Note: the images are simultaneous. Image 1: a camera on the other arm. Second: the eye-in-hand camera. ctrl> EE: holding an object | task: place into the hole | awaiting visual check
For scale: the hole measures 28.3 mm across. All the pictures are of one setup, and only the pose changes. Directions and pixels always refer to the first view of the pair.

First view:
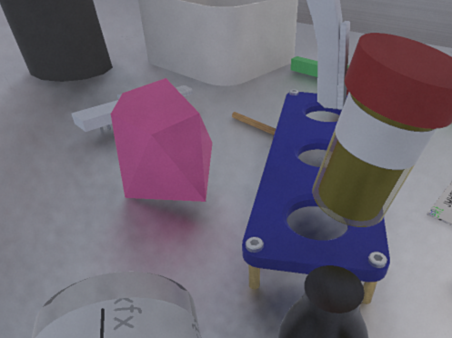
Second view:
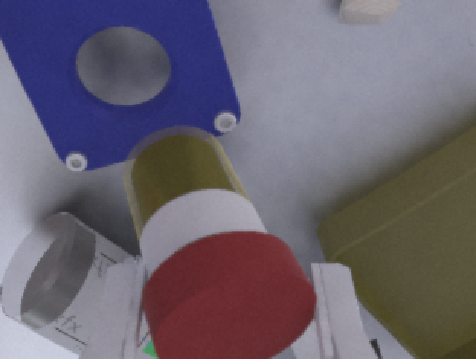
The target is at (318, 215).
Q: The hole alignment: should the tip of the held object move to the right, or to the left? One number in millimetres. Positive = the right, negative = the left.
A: -11

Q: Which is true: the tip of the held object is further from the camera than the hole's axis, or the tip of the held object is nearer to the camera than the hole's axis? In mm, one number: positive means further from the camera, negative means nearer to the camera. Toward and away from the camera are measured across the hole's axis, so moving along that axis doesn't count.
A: -18

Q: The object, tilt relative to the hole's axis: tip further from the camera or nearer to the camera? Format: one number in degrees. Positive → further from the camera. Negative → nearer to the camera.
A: 2
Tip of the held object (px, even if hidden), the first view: (347, 200)

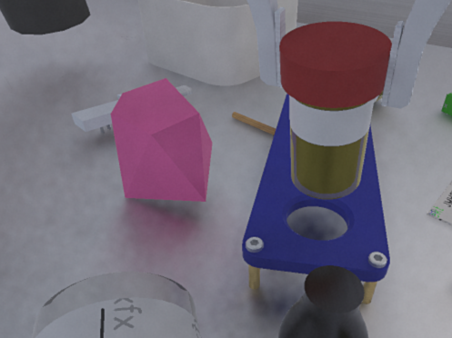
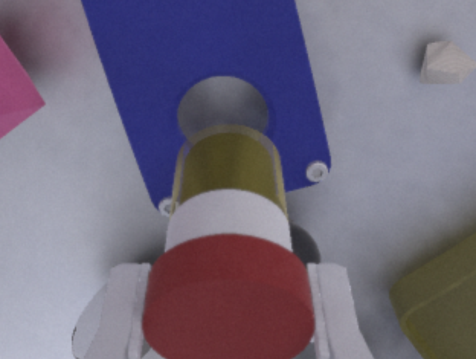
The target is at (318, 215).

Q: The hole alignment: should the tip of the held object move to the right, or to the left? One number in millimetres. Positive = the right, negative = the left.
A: -1

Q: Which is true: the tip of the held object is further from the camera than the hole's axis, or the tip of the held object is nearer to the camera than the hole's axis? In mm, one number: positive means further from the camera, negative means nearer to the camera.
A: -3

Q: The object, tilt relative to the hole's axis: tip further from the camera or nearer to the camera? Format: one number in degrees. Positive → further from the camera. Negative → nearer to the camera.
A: 10
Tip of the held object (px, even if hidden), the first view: (325, 176)

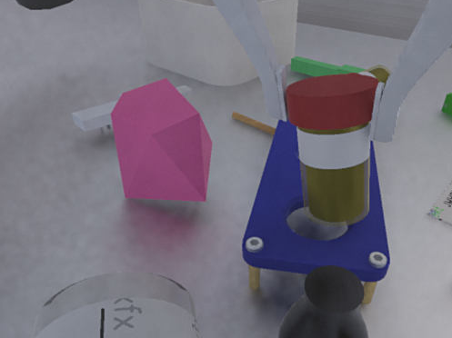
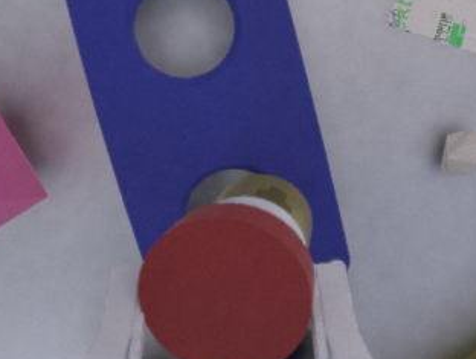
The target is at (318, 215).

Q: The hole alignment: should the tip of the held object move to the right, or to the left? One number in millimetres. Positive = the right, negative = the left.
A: -8

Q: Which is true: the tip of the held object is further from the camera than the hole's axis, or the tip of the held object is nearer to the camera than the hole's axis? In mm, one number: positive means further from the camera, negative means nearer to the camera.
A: -1

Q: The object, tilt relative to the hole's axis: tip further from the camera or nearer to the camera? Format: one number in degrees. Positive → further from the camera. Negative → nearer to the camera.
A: -6
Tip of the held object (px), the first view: (336, 210)

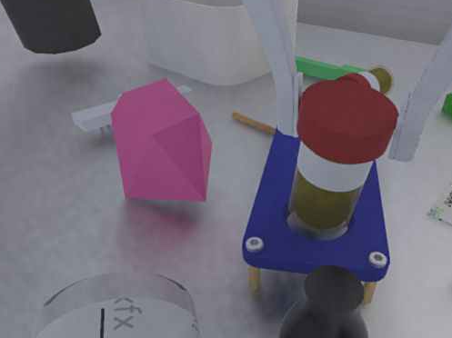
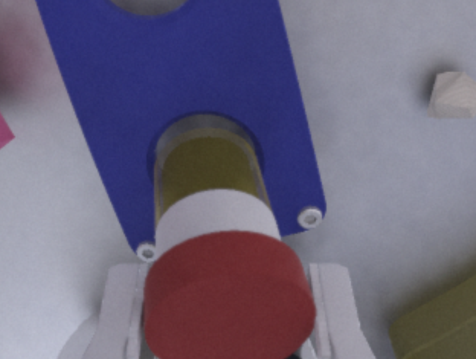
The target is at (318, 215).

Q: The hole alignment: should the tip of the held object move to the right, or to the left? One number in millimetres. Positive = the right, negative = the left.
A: 0

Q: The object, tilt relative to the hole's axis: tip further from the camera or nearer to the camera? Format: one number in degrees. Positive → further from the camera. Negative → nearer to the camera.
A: 8
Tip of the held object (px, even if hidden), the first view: (319, 210)

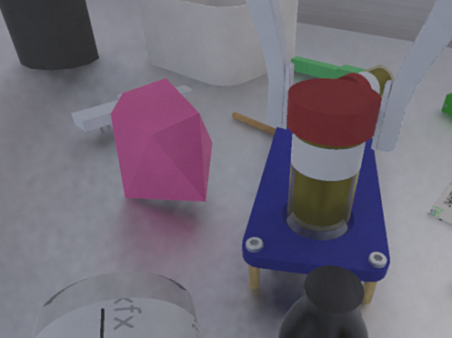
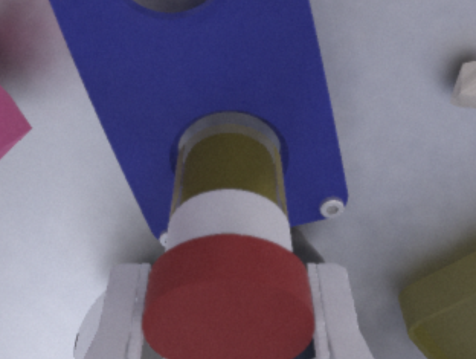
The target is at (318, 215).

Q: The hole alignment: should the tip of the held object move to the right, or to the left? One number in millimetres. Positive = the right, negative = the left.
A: 0

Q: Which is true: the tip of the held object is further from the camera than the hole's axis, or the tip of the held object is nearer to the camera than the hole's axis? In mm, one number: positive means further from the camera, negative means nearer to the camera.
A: 0

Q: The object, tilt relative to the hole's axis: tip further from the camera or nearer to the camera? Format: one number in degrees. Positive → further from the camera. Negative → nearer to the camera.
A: 0
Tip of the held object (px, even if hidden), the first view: (318, 211)

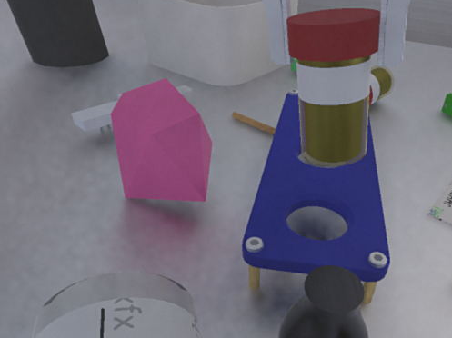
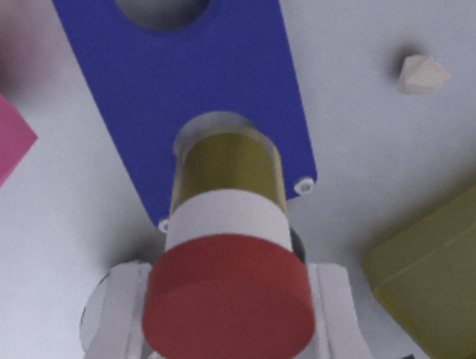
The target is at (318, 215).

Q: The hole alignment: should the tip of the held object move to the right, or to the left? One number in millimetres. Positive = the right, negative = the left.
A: -3

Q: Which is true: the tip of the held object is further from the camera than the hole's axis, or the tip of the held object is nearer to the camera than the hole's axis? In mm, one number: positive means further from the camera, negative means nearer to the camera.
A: 14

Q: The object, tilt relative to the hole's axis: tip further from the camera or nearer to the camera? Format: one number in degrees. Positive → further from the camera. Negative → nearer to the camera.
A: -2
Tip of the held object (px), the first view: (333, 152)
